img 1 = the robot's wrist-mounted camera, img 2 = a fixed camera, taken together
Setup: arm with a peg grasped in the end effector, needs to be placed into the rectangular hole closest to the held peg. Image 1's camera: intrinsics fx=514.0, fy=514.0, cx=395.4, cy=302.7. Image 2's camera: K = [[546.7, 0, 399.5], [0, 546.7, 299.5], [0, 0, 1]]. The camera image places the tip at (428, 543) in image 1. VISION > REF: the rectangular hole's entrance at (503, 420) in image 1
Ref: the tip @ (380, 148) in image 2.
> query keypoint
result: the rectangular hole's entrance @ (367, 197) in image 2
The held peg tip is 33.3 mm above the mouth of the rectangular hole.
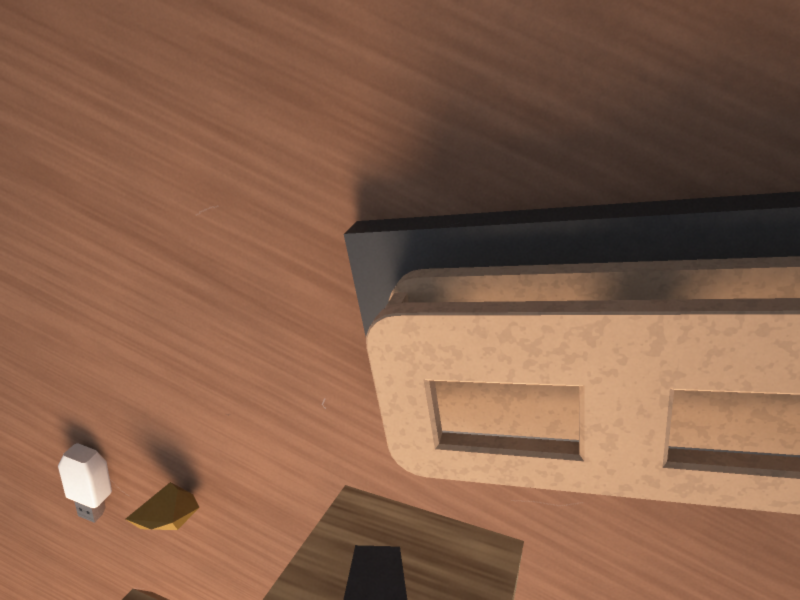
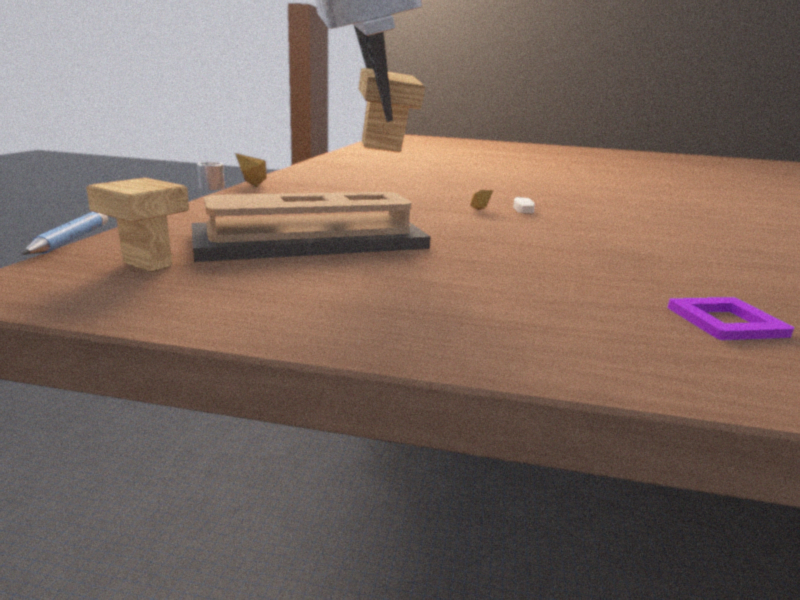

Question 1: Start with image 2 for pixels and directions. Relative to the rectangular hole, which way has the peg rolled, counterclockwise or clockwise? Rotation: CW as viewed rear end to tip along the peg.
clockwise
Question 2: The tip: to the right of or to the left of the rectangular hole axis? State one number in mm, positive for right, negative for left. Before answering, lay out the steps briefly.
Tip at (380, 148), rectangular hole at (367, 197)
Gap along the axis ≈ 33.3 mm
Pushed straight in, it lands at (379, 198)
Its miss has a component of 11.7 px right
Scale that way ≈ 1.46 px/mm
Offset = 11.7 / 1.46 = 8.0 mm
Answer: 8.0
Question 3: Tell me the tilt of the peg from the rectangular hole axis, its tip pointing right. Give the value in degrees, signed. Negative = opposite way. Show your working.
Tip at (380, 148)
30 mm back along its center line: (388, 101)
If it were straight, that would be at (382, 99)
The difference has a component of 5.6 px right
At about 1.57 px/mm, that's 5.6 / 1.57 = 3.6 mm
Its rear end leans asin(3.6 / 30) = 7° that way, so its tip points left
Answer: -7
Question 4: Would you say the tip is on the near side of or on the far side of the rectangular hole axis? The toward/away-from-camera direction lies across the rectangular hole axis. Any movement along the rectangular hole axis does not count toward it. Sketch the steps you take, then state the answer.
Image 2: tip at (380, 148), rectangular hole at (367, 197)
Image 1: tip at (428, 543), rectangular hole at (503, 420)
Let g be the gap along the axis, d the offset away from image 2's camera, and s the offset to the right in image 2
s ≈ 8.0 mm
In image 2 it looks 32.0 mm out along the axis: 0.98 g + 0.2 d = 32.0
In image 1 it looks 18.8 mm out along the axis: 0.65 g + 0.75 d - 0.1 s = 18.8
Solving: g = 33.2 mm, d = -2.6 mm
Answer: near side
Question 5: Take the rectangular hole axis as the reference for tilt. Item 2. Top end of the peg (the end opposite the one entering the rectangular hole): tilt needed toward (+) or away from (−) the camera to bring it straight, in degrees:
-8°
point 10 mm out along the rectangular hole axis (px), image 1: (497, 456)
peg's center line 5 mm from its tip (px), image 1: (417, 570)
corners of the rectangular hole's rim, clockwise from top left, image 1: (428, 383), (579, 389), (579, 457), (438, 446)
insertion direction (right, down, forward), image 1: [0.28, -0.47, 0.84]
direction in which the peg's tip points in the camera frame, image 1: [0.36, -0.32, 0.88]
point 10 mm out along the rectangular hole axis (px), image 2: (367, 182)
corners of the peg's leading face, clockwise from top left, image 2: (362, 143), (396, 148), (399, 152), (364, 148)
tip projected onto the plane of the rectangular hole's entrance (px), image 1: (466, 396)
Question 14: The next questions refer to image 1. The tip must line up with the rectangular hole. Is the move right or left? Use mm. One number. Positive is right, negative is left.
7.7
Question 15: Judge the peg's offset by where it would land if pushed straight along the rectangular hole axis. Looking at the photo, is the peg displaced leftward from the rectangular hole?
Yes
